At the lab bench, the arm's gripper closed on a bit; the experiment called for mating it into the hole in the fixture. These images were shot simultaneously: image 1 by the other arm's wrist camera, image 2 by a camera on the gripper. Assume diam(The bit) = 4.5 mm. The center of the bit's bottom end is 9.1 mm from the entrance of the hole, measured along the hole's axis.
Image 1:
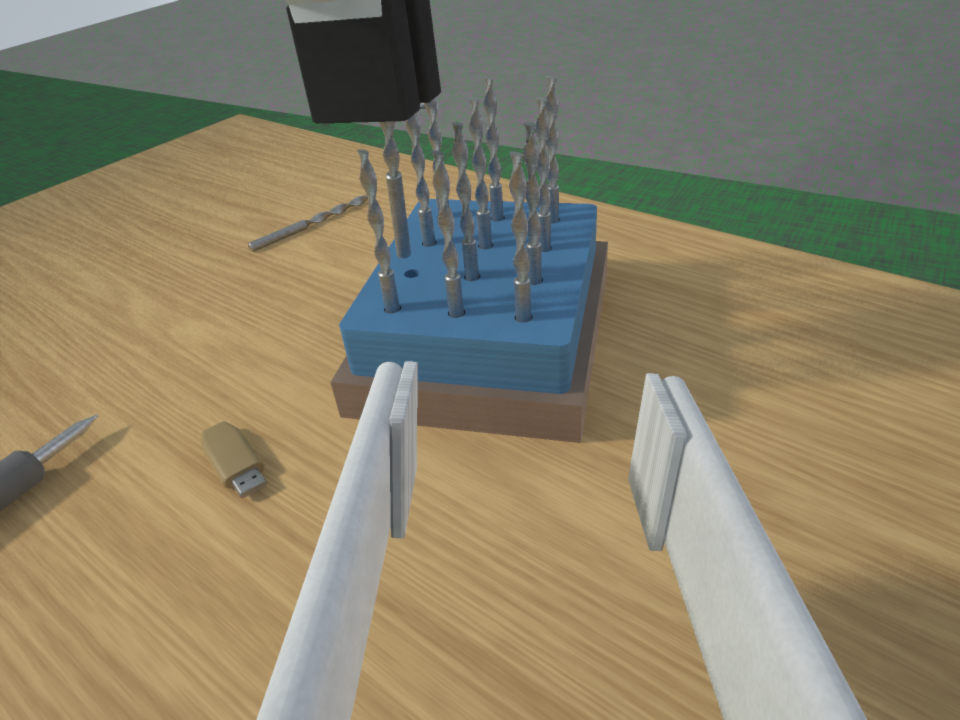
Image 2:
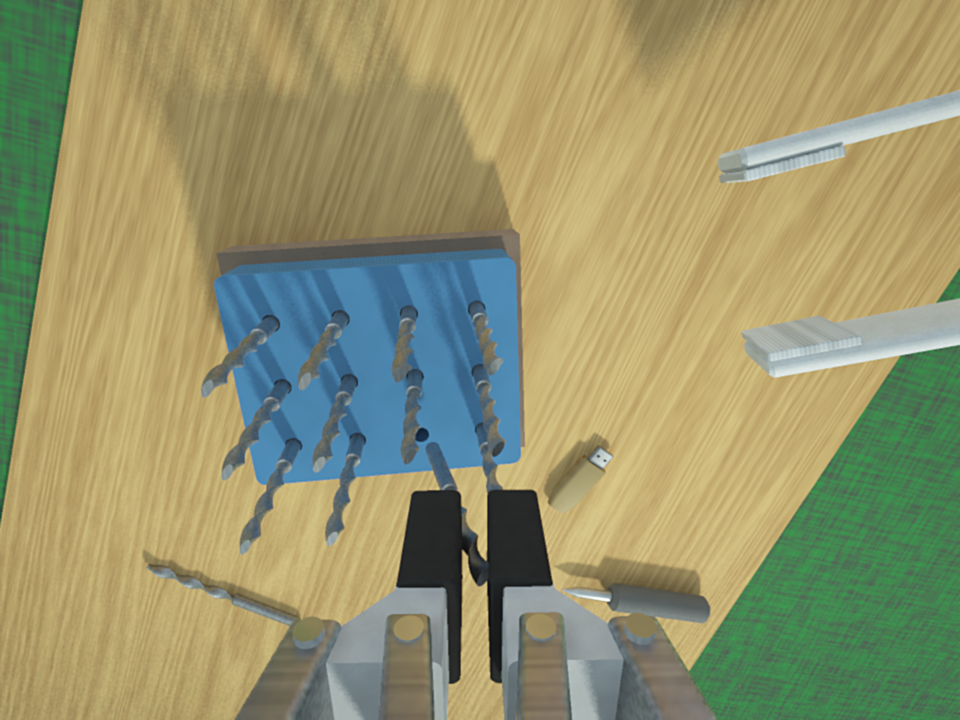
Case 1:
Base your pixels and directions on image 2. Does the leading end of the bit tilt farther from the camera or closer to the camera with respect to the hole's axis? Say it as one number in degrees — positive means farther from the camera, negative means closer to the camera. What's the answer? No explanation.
6
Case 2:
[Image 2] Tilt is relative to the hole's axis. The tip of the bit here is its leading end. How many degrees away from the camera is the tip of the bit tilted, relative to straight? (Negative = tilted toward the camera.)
6°
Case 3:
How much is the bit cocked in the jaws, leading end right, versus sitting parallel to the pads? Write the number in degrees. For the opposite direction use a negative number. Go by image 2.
-13
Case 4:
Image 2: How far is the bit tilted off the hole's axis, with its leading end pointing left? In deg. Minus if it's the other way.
9
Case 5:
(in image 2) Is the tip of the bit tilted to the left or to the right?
The tip is tilted to the left.
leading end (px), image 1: [404, 254]
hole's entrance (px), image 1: [412, 273]
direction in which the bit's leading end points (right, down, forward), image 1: [0.02, 0.66, 0.75]
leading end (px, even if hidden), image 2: [432, 448]
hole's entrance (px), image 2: [420, 434]
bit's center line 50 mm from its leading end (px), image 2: [467, 535]
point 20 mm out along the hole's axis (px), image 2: [419, 467]
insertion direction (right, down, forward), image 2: [-0.09, -0.34, 0.94]
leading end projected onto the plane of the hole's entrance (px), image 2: [432, 434]
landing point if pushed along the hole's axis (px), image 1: [408, 279]
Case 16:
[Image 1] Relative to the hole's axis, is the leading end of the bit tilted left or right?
left
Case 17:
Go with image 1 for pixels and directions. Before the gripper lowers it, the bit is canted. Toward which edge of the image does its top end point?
Right
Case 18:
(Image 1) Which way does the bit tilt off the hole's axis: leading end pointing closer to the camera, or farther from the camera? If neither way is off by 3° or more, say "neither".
farther
